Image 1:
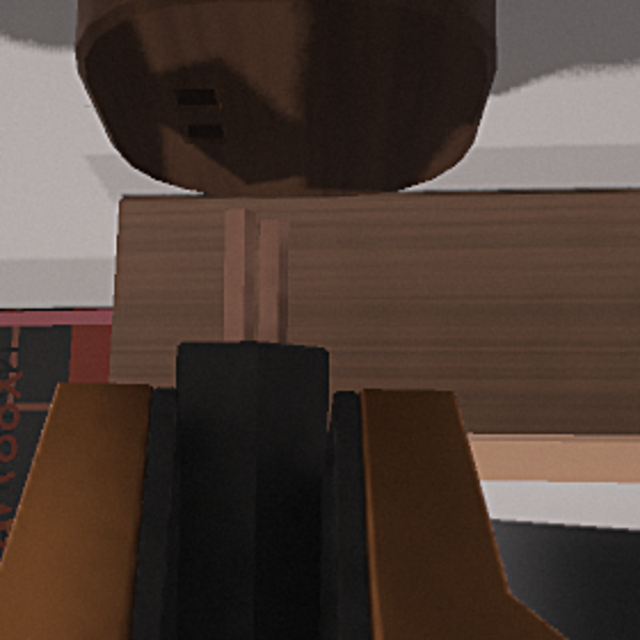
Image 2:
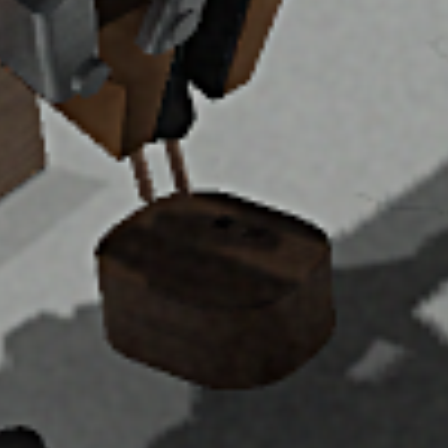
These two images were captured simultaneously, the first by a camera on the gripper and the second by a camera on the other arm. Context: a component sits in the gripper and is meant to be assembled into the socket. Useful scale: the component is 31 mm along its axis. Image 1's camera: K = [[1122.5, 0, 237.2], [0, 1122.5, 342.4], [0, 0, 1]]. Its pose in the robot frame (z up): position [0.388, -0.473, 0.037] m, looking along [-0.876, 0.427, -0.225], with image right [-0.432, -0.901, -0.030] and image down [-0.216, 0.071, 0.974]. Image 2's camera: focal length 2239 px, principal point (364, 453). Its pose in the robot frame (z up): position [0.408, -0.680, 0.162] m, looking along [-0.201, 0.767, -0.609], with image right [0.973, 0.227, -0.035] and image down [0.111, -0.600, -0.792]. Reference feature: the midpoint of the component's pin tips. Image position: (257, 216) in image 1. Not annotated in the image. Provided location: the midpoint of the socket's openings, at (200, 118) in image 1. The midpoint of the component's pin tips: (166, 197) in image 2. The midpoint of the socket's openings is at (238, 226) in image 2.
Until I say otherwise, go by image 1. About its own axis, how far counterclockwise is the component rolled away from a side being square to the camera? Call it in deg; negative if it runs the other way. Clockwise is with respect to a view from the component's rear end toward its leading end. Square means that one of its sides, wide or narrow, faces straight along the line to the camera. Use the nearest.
28.0

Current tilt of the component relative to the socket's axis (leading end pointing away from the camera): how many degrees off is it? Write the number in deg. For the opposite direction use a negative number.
-10.6

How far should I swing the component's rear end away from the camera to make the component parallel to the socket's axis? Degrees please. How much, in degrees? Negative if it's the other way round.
-10.6

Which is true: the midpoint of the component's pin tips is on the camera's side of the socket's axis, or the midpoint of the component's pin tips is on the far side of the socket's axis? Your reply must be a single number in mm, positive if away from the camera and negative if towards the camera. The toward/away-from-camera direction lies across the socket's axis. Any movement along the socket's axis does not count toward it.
9

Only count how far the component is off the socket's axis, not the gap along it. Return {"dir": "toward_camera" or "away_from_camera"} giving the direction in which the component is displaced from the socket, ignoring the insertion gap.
{"dir": "away_from_camera"}

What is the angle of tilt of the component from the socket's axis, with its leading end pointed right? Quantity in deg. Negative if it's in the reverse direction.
-1.1

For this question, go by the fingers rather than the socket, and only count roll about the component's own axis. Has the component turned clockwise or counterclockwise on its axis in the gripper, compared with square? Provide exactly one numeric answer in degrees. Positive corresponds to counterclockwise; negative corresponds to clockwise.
28.0

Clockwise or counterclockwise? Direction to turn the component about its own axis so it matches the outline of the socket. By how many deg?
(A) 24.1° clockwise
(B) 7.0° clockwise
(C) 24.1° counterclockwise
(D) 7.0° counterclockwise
A

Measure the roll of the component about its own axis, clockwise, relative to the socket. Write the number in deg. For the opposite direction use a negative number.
-24.1

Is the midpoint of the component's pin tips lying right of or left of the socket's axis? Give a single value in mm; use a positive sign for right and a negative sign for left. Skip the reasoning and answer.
4

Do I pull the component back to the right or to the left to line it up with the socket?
left
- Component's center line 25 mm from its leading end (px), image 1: (253, 576)
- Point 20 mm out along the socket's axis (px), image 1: (187, 432)
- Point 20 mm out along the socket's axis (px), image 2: (227, 90)
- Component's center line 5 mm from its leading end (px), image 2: (157, 162)
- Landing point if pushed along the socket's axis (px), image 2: (169, 218)
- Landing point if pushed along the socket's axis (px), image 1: (259, 171)
